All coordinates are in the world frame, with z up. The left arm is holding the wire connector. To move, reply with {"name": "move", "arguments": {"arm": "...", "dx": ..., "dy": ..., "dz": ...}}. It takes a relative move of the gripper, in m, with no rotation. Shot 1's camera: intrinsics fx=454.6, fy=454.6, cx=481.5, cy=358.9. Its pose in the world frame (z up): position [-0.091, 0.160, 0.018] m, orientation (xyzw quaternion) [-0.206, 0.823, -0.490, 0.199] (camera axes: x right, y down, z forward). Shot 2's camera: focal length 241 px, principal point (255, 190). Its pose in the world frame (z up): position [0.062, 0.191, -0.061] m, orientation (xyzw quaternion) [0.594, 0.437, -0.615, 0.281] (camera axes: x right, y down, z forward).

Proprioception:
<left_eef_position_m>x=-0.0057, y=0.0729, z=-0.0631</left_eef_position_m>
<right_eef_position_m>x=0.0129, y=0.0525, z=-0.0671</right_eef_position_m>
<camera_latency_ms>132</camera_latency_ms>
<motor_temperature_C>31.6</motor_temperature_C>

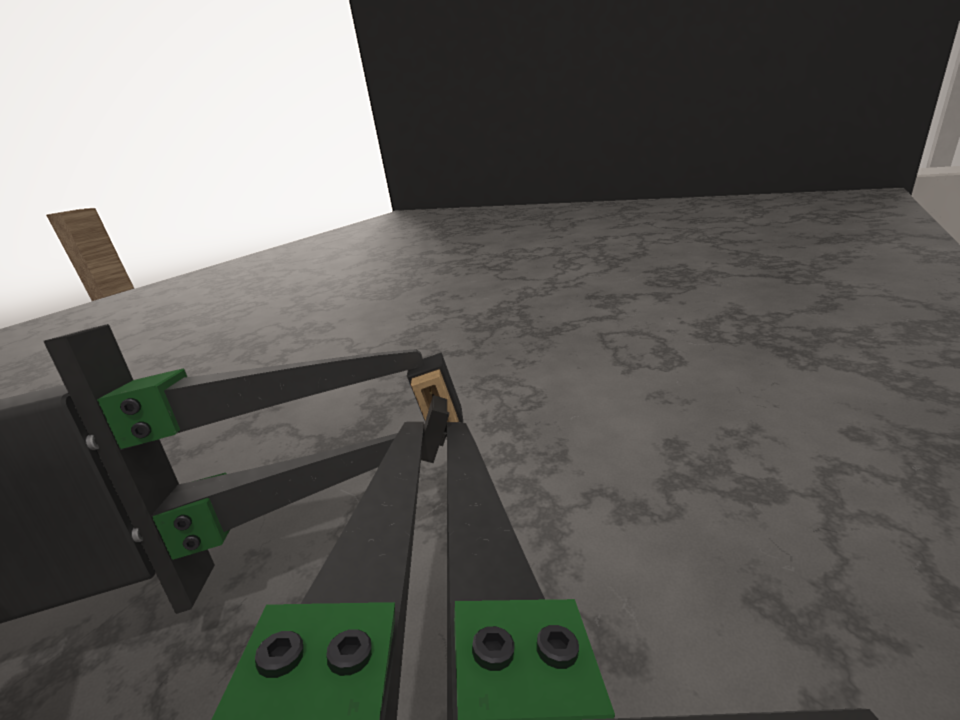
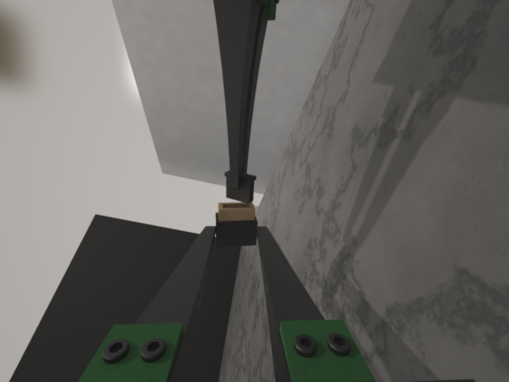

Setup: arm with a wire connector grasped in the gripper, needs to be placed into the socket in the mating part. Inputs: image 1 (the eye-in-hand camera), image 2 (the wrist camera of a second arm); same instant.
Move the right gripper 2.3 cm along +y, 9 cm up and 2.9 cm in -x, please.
{"name": "move", "arguments": {"arm": "right", "dx": -0.0290, "dy": 0.0230, "dz": 0.0900}}
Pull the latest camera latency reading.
132 ms
